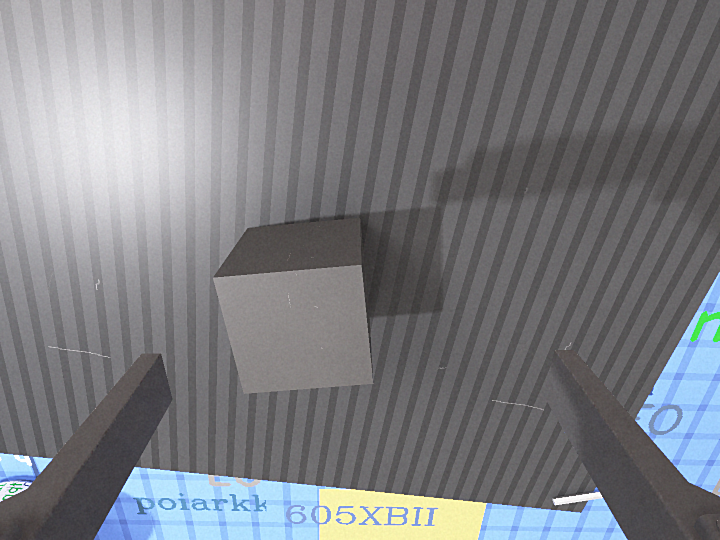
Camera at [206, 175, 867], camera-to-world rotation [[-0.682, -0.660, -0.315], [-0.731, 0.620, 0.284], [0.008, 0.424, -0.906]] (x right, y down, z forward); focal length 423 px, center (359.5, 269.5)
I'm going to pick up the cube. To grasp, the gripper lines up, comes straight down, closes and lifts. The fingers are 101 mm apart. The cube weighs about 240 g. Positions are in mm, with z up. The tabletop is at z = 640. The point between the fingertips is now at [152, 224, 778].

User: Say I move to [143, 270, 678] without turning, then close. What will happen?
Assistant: It's held firmly, and lifts cleanly.

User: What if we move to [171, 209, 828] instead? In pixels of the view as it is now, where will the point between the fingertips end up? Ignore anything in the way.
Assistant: [347, 476]
